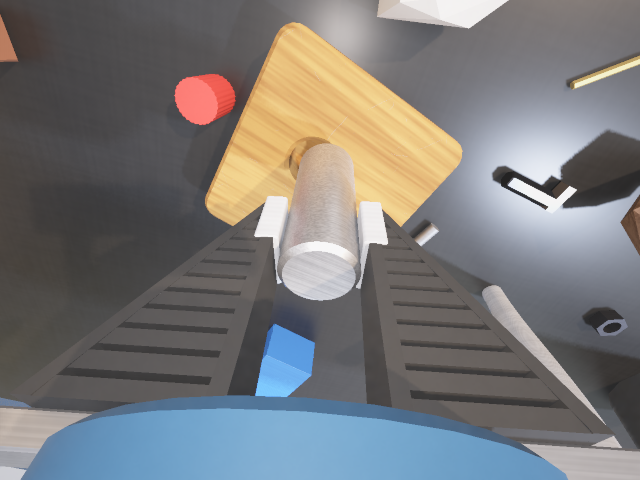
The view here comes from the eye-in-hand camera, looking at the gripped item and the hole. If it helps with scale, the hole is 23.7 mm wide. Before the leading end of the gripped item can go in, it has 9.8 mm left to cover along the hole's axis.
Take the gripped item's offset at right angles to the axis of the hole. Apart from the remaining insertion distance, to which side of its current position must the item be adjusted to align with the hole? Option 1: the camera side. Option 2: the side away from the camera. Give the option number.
2
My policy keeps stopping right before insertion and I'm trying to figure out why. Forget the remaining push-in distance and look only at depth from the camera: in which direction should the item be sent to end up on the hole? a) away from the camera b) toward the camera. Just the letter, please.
a
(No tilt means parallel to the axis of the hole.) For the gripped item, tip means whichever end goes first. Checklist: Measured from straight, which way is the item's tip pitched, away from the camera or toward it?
The tip is pitched 8° toward the camera.
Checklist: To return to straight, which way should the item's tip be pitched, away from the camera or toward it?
The tip should be pitched 8° away from the camera.
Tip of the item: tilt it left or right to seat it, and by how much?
Right by 4°
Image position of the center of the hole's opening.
(313, 166)
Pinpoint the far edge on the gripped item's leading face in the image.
(321, 187)
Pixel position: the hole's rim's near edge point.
(319, 141)
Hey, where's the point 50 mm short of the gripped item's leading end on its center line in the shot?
(320, 245)
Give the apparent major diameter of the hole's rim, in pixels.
51 px
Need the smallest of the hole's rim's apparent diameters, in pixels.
48 px
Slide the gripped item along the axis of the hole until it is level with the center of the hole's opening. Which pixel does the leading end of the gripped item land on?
(327, 160)
